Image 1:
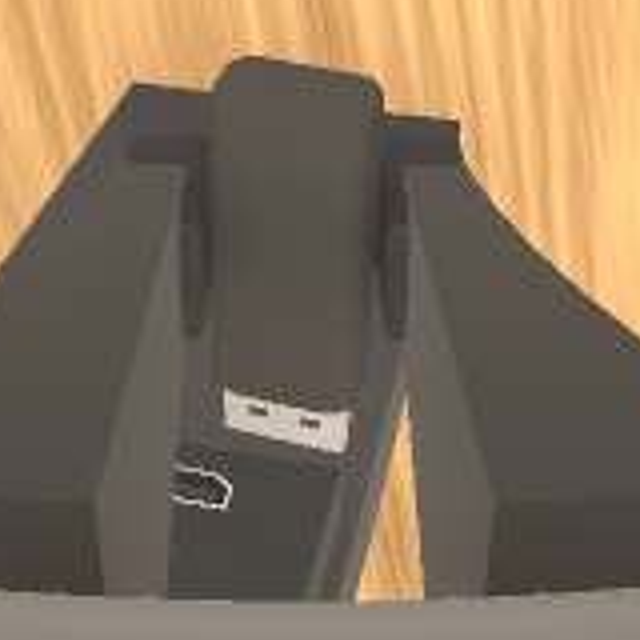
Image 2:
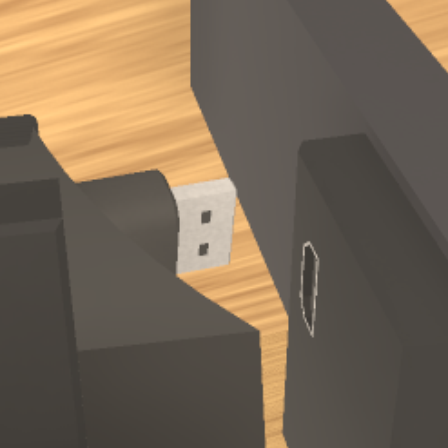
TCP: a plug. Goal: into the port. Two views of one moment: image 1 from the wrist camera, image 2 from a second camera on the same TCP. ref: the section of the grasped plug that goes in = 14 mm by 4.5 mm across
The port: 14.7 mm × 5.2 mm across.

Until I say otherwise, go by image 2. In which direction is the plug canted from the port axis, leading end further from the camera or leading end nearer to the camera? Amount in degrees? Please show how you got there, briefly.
Leading end at (228, 217)
10 mm back along its center line: (160, 229)
If it were straight, that would be at (158, 226)
The difference has a component of 1.1 px nearer to the camera
At about 1.03 px/mm, that's 1.1 / 1.03 = 1.1 mm
Its rear end leans asin(1.1 / 10) = 6° that way, so its leading end points further from the camera
Final answer: Further, 6 degrees
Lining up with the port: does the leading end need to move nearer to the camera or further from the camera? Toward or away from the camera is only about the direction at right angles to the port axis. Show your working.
Image 2: leading end at (228, 217), port at (308, 284)
Image 1: leading end at (288, 427), port at (170, 482)
Let g be the gap along the axis, d the offset away from image 2's camera, and s the offset downward in image 2
s ≈ -10.9 mm
In image 2 it looks 9.1 mm out along the axis: 0.96 g + 0.26 d + 0.01 s = 9.1
In image 1 it looks 5.6 mm out along the axis: 0.72 g + 0.63 d - 0.29 s = 5.6
Solving: g = 12.4 mm, d = -10.3 mm
Final answer: Further
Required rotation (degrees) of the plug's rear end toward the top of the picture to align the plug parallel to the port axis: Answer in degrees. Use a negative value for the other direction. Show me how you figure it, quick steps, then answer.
Leading end at (228, 217)
10 mm back along its center line: (160, 229)
If it were straight, that would be at (158, 226)
The difference has a component of 3.5 px toward the bottom of the picture
At about 7.35 px/mm, that's 3.5 / 7.35 = 0.5 mm
Its rear end leans asin(0.5 / 10) = 3° that way, so its leading end points toward the top of the picture
Final answer: +3
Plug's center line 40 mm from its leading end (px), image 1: (295, 158)
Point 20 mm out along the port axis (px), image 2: (176, 302)
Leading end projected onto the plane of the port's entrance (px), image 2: (313, 205)
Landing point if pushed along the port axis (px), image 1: (288, 501)
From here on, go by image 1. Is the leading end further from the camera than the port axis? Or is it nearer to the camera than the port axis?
Nearer
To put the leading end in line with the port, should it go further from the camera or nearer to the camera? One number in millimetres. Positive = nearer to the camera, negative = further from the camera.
-4.0
